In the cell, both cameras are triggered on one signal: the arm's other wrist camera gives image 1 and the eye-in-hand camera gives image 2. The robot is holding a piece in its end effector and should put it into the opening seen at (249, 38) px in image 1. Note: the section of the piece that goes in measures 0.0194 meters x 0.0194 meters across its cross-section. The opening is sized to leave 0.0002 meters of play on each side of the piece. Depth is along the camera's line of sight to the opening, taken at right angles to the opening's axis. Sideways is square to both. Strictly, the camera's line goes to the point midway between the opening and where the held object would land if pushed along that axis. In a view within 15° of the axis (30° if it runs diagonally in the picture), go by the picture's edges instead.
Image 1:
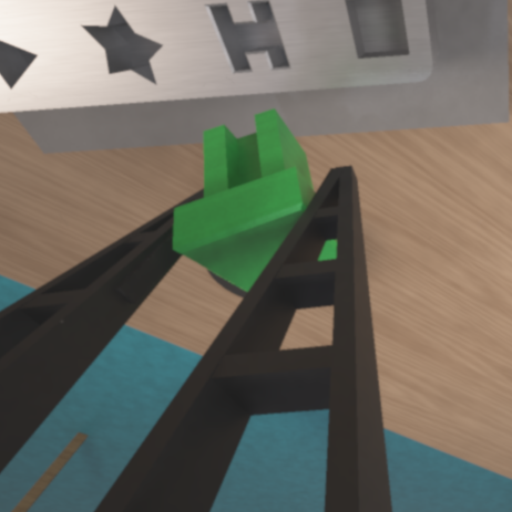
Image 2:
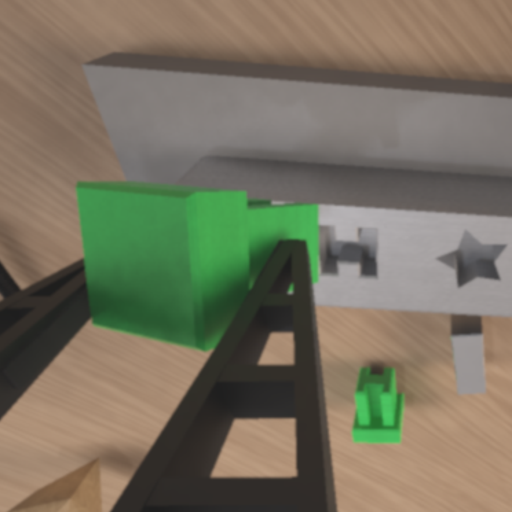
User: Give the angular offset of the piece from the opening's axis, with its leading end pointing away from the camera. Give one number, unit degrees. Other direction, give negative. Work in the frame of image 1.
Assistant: 12.8
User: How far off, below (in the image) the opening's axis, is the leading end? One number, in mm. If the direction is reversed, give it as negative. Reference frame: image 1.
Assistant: 25.9
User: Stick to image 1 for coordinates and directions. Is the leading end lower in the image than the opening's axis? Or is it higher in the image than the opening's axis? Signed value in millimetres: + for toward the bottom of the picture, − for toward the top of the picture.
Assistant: 25.9
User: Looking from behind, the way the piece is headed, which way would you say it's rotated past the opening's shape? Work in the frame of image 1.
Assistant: Counterclockwise.
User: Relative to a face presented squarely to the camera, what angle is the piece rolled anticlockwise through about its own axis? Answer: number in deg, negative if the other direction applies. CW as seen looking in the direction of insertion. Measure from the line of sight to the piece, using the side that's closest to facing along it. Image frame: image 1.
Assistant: 24.3
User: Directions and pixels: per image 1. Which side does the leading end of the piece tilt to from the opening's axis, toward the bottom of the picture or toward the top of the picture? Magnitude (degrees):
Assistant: up, 29.4°
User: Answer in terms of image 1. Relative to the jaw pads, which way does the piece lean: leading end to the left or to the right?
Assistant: left
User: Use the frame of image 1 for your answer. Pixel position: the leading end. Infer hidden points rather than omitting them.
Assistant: (258, 140)
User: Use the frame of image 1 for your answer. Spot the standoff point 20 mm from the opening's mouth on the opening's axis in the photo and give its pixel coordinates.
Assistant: (214, 49)
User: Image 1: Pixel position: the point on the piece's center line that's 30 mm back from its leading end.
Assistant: (268, 219)
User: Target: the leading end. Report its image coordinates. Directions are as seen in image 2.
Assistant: (288, 239)
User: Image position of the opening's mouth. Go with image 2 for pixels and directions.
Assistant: (347, 252)
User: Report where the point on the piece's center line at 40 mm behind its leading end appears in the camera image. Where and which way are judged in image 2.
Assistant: (140, 265)
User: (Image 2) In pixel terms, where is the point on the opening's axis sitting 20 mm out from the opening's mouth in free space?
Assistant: (335, 290)
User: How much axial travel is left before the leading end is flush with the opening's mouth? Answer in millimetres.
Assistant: 30.0 mm
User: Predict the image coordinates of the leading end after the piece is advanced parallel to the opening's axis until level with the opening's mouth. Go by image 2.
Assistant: (315, 185)
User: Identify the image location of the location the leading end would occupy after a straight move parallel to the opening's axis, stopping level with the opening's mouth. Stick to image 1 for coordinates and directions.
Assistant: (298, 108)
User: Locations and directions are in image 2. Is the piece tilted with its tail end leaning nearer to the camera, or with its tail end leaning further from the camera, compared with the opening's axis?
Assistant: nearer
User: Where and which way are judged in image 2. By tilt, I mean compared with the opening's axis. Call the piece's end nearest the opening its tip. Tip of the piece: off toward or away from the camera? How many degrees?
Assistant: Away, 15.3°
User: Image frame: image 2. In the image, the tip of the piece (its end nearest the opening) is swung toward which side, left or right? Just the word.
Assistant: right
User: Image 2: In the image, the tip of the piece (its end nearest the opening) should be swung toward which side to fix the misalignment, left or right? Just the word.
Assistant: left
